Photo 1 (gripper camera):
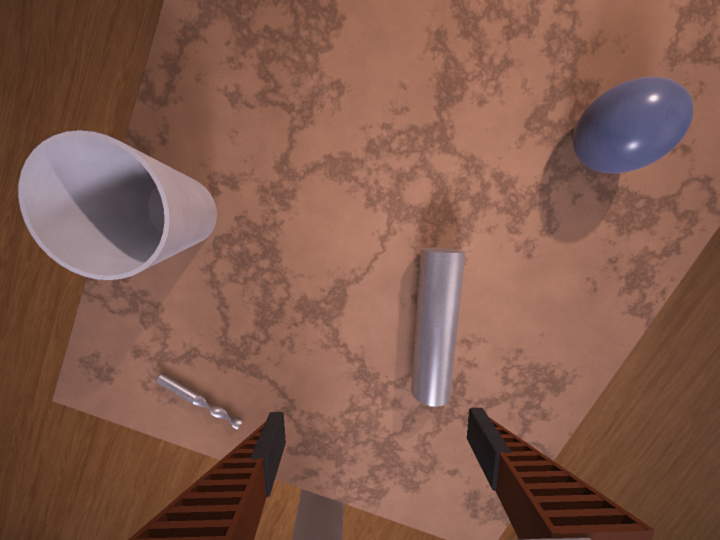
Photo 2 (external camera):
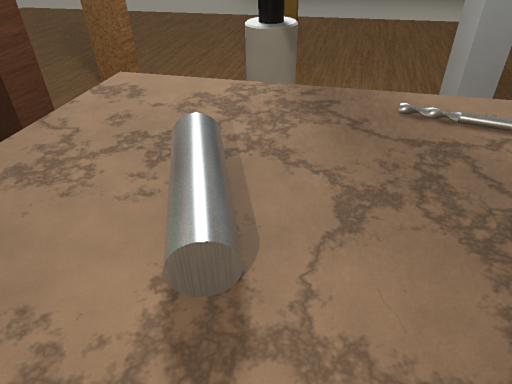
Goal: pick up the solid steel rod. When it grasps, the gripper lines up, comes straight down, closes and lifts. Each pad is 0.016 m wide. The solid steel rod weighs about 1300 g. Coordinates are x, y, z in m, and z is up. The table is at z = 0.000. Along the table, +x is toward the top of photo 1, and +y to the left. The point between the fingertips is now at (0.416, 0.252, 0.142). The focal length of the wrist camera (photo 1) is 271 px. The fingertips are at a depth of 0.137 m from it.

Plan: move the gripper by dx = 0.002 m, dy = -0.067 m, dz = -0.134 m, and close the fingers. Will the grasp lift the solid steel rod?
Yes.

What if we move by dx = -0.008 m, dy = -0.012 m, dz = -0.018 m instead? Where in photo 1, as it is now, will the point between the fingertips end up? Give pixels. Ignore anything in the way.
(395, 413)

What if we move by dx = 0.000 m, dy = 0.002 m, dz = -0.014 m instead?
(370, 406)

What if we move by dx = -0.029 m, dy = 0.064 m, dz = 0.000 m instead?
(253, 476)

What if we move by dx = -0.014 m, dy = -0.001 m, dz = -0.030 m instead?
(374, 408)

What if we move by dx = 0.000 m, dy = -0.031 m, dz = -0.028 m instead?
(424, 389)

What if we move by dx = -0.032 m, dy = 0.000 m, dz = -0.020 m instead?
(373, 446)

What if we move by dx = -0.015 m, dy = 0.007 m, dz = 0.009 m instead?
(362, 466)

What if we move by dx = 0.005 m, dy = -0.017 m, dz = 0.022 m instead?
(421, 453)
